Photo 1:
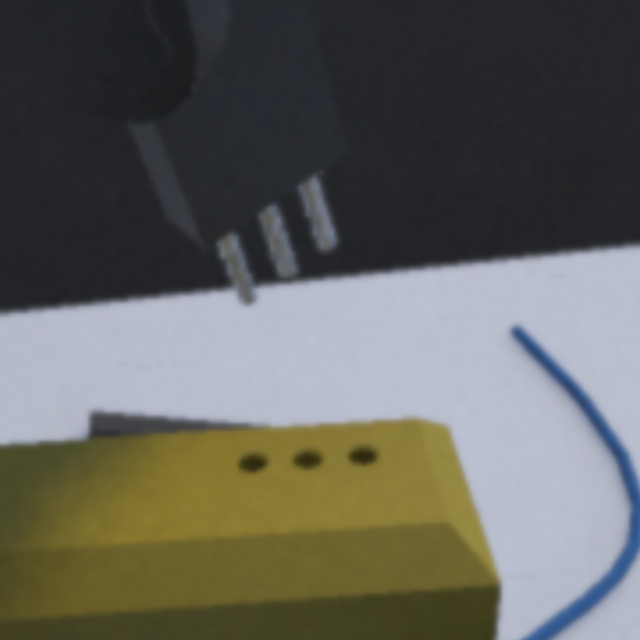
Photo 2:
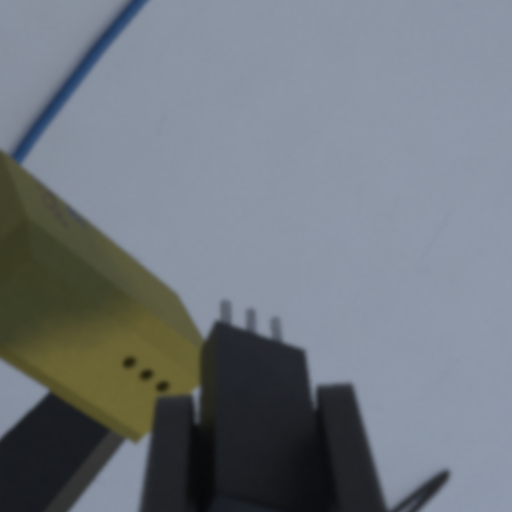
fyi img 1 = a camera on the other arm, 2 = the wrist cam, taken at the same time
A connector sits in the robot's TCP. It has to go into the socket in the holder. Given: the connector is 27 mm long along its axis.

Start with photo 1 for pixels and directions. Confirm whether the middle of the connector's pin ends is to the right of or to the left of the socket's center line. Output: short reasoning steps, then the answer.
Tip at (288, 270), socket at (306, 458)
Gap along the axis ≈ 3.2 mm
Pushed straight in, it lands at (288, 324)
Its miss has a component of 17.8 px to the left
Scale that way ≈ 20.4 px/mm
Offset = 17.8 / 20.4 = 0.9 mm
=> Left
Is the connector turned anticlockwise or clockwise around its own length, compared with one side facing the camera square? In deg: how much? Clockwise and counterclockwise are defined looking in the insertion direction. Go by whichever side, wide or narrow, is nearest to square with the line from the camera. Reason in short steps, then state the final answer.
Across its tip, its midline runs from (241, 303) to (334, 238)
Square to the camera, that would run from (233, 290) to (343, 251)
So it's rolled about 22° anticlockwise
=> Anticlockwise, 22 degrees
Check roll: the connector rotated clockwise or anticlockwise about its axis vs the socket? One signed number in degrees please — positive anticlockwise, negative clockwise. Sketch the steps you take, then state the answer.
Across its tip, its midline runs from (241, 303) to (334, 238)
Matched to the socket, that would run from (232, 286) to (344, 255)
So it's rolled about 28° anticlockwise
=> 28
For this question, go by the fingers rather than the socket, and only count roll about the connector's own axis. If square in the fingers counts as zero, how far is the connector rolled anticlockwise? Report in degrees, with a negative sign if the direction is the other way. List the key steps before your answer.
Across its tip, its midline runs from (241, 303) to (334, 238)
Square in the fingers, that would run from (261, 312) to (314, 230)
So it's rolled about 27° clockwise
=> -27
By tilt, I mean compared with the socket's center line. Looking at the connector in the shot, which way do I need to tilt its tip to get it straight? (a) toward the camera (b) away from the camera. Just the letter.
a
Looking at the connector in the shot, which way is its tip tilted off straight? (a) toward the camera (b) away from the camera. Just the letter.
b
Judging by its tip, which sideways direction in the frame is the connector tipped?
Right
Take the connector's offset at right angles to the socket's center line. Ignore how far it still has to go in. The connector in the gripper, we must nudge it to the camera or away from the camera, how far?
To the camera, 11.8 mm.
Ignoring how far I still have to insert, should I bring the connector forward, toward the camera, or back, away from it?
I should bring it forward.
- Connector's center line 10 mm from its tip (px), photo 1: (236, 121)
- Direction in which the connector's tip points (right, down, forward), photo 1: [0.25, 0.63, 0.73]
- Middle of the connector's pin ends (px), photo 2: (250, 312)
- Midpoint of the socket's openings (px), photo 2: (146, 375)
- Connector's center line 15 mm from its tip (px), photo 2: (257, 415)
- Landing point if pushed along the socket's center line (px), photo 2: (238, 293)
